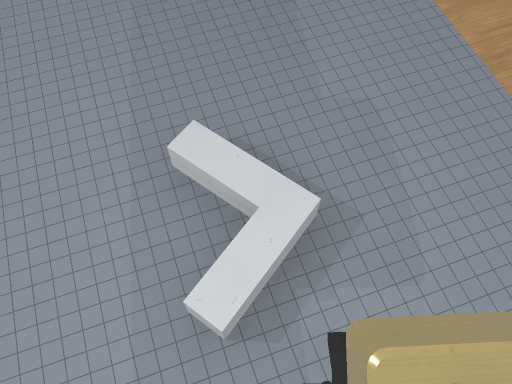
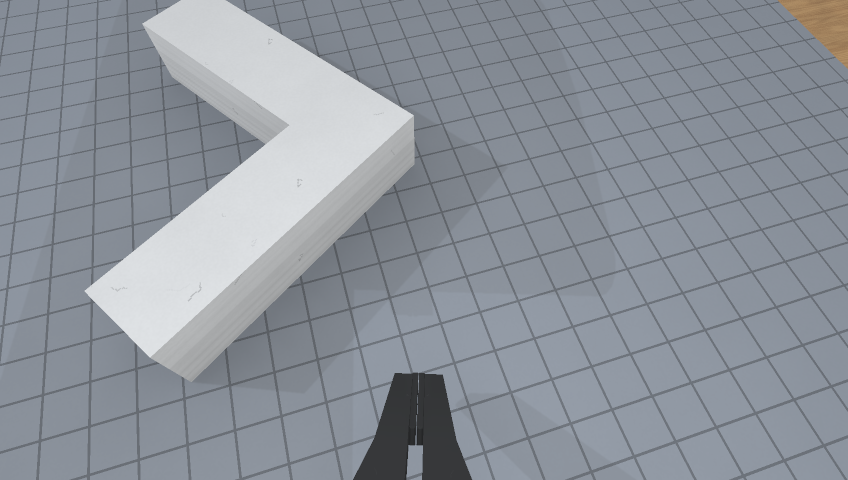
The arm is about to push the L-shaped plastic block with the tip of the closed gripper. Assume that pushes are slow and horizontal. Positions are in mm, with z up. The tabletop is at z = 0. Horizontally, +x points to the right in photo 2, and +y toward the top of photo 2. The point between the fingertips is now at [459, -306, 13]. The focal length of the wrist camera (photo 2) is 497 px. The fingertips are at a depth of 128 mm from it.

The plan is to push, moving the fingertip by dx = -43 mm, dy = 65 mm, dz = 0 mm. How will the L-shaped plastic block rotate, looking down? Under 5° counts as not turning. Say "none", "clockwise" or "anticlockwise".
none
